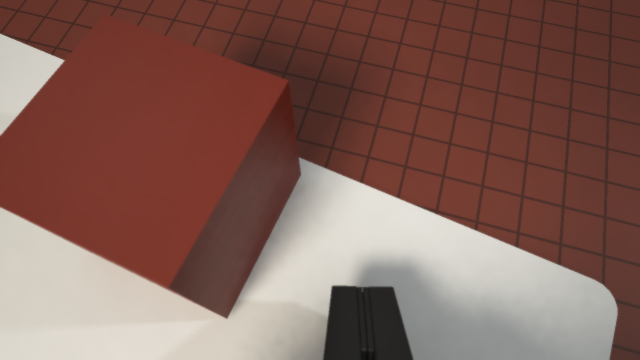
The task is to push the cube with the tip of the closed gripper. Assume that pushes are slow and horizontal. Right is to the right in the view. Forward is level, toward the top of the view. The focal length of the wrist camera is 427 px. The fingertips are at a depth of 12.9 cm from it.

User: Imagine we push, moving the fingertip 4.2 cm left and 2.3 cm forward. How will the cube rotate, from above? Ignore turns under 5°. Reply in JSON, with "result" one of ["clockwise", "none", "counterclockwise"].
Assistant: {"result": "none"}
